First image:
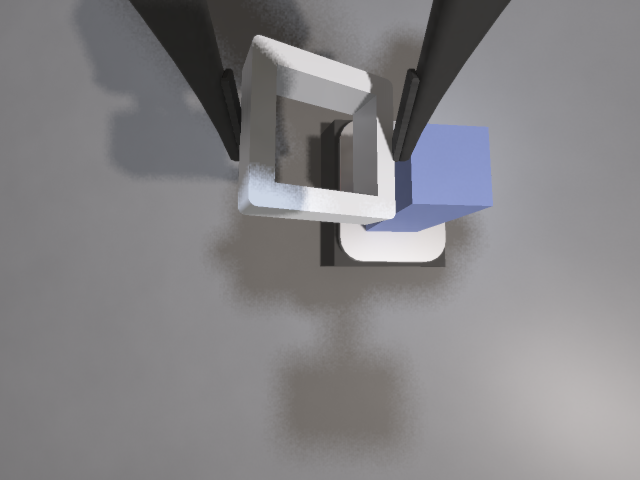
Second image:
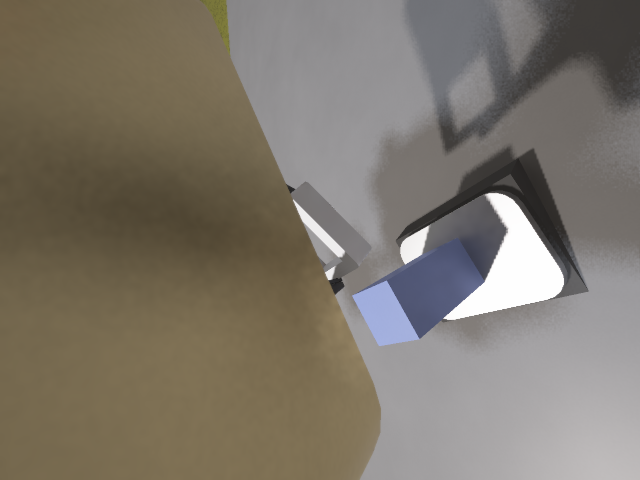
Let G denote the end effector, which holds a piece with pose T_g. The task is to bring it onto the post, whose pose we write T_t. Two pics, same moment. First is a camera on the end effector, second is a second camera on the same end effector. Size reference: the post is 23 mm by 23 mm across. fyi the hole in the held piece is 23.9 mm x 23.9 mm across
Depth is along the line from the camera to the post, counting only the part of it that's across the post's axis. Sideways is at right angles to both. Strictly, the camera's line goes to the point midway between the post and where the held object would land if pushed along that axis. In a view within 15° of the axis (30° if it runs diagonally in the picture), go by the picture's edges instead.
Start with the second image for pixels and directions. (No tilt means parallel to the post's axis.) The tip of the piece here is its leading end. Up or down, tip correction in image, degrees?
Down 21°
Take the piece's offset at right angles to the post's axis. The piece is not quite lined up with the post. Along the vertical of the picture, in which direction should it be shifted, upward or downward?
Downward
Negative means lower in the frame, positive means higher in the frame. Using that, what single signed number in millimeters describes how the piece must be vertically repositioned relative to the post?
-39.5 mm
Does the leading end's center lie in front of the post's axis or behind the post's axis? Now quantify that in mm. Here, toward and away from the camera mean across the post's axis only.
Behind, 1.6 mm
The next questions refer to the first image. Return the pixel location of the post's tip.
(451, 164)
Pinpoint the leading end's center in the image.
(310, 151)
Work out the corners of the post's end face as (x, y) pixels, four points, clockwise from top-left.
(410, 122), (488, 126), (493, 206), (412, 203)
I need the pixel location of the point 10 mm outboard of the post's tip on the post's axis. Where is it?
(472, 149)
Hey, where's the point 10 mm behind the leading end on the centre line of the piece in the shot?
(330, 134)
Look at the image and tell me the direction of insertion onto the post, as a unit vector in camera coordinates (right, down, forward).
[-0.09, 0.11, 0.99]
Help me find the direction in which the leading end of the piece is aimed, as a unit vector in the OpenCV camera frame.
[-0.44, 0.09, 0.90]
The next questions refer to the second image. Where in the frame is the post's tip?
(382, 315)
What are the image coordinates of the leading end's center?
(318, 233)
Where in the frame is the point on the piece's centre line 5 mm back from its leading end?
(311, 240)
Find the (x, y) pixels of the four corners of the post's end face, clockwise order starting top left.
(352, 295), (386, 280), (419, 339), (379, 346)
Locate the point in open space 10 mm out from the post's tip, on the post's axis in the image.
(365, 327)
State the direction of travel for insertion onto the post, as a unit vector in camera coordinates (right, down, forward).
[0.76, -0.30, 0.58]
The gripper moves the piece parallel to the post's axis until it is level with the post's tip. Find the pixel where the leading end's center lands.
(332, 228)
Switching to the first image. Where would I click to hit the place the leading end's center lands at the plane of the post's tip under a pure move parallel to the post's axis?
(309, 162)
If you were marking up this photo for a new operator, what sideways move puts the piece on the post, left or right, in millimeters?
Right, 39.5 mm
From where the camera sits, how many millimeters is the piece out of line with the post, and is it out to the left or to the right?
39.5 mm, to the left
